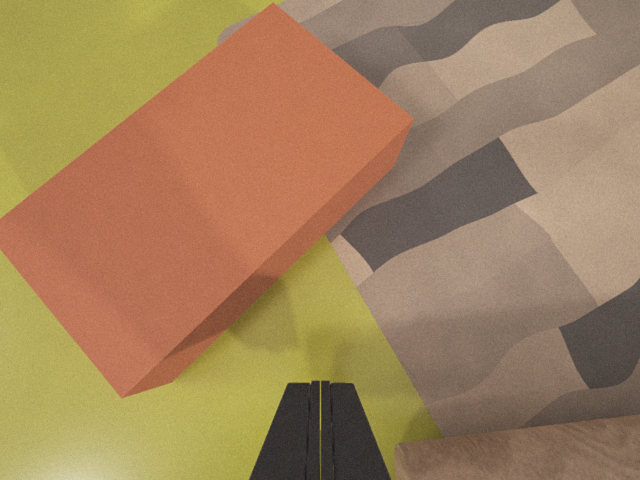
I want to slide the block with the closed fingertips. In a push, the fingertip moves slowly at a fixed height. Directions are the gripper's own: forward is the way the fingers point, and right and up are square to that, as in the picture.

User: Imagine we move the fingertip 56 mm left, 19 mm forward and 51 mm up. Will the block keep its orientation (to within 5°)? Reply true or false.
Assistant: false

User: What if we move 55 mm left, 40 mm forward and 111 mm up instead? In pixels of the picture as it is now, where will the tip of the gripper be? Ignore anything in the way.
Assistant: [164, 43]
